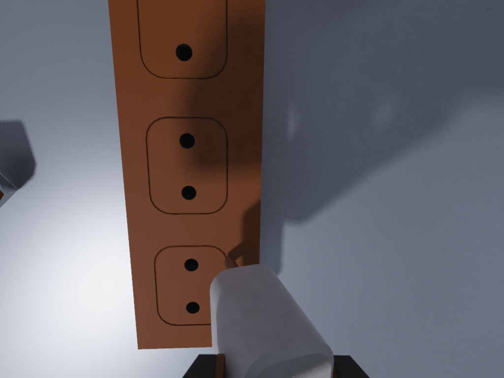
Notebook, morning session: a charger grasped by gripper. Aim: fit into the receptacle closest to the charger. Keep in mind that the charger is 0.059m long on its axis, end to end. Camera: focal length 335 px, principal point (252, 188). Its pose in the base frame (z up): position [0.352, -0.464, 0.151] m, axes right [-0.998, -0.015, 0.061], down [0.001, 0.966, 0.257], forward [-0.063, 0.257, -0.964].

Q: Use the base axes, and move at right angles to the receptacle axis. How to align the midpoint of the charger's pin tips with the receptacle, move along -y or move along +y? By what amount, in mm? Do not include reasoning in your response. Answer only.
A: +y, 2.2 mm
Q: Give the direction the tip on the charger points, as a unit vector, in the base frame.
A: [0.25, -0.02, -0.97]
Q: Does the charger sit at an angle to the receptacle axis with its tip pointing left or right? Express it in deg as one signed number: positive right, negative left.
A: -14.4
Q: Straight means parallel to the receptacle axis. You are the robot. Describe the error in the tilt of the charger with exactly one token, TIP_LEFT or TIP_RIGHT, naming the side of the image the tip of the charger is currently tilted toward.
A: TIP_LEFT
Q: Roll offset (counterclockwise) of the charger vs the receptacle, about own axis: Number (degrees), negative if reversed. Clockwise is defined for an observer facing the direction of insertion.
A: 1.2
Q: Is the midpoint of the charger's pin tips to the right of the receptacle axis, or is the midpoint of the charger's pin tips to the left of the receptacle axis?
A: Right
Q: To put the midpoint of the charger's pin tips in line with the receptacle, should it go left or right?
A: Left
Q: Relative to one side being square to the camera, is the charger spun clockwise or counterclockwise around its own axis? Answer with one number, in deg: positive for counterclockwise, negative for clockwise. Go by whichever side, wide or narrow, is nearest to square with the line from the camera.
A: -20.5
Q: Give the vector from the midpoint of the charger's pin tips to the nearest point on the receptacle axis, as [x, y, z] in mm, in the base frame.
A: [14.9, 2.2, 0.0]
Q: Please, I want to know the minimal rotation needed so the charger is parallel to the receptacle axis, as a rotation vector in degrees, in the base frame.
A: [1, 14, 0]
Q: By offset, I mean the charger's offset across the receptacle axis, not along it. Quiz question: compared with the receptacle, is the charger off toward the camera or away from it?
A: Toward it
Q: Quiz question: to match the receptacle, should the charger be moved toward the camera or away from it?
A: Away from it
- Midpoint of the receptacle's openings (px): (192, 286)
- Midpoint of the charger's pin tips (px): (229, 283)
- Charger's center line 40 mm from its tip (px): (264, 357)
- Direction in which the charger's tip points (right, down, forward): [-0.31, -0.26, 0.91]
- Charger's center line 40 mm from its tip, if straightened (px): (229, 359)
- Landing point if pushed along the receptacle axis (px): (229, 281)
